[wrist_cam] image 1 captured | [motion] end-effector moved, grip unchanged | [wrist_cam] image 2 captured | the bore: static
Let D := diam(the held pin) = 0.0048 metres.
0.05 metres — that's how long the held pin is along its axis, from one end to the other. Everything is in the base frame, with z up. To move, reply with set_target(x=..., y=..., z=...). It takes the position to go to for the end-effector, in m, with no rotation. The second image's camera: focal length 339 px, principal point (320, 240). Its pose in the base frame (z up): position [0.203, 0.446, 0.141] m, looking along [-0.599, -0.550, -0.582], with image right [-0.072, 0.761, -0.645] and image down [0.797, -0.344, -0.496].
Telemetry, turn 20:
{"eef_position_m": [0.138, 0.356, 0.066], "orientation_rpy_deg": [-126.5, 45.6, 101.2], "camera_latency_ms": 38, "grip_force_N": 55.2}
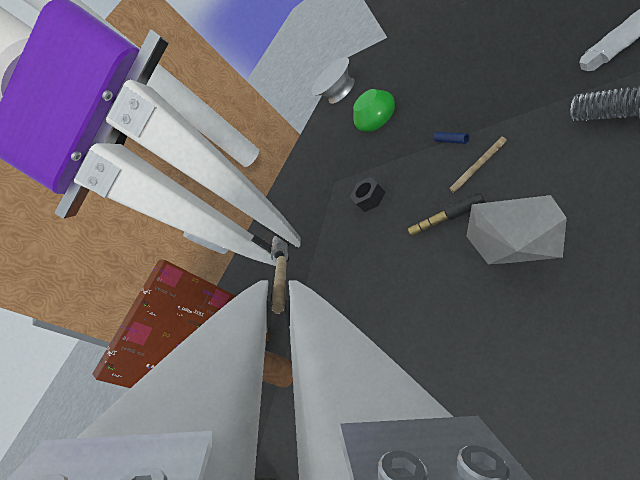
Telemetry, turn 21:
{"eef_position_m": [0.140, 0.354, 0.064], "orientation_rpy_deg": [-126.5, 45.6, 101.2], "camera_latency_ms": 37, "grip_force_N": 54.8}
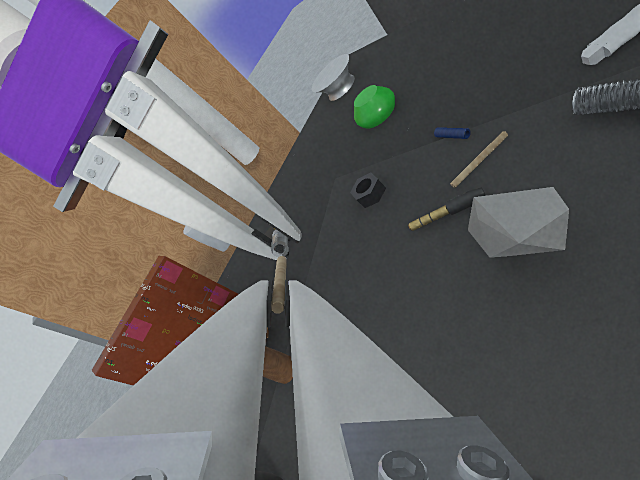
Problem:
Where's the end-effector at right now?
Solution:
[0.140, 0.354, 0.064]
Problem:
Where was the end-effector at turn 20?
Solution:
[0.138, 0.356, 0.066]
